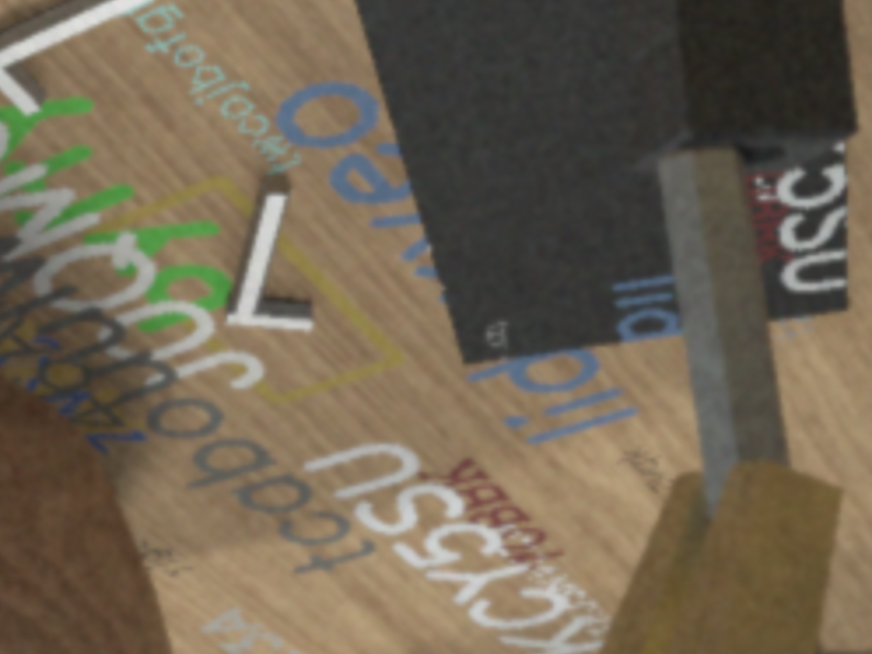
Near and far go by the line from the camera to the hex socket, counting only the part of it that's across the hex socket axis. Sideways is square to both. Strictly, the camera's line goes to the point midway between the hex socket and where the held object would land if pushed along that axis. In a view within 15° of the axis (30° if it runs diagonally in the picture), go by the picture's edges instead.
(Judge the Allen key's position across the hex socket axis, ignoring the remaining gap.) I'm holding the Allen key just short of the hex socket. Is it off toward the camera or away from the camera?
It's off toward the camera.

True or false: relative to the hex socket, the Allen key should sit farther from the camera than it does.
True

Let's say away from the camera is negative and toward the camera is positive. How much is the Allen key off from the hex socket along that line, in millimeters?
+3.5 mm

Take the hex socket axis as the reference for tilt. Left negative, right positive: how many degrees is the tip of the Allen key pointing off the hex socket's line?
-3°

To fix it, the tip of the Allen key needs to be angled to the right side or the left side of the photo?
It needs to be angled to the right side.

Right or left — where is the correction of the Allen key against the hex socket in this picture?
Right

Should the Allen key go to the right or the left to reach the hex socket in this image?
The right

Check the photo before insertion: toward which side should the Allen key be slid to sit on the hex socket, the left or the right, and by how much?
The right, 2.2 mm
